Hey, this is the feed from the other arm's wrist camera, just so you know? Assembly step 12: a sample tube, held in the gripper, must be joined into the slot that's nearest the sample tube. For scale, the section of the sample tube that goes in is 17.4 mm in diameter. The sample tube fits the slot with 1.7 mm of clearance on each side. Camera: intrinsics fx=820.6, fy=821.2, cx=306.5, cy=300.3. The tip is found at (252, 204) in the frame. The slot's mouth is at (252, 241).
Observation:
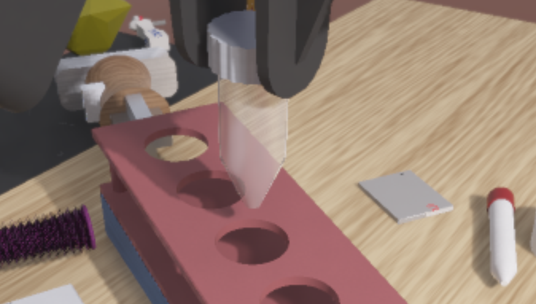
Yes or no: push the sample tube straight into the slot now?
No. Move the sample tube 3.0 mm toward the camera. Then push it straight in.
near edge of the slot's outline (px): (252, 264)
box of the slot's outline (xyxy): [214, 219, 289, 264]
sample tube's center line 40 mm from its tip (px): (253, 67)
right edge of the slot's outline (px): (289, 241)
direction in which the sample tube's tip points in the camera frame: [-0.05, 0.74, 0.67]
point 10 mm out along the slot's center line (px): (252, 211)
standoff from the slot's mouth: 10.5 mm
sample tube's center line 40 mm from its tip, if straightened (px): (252, 67)
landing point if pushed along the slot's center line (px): (252, 234)
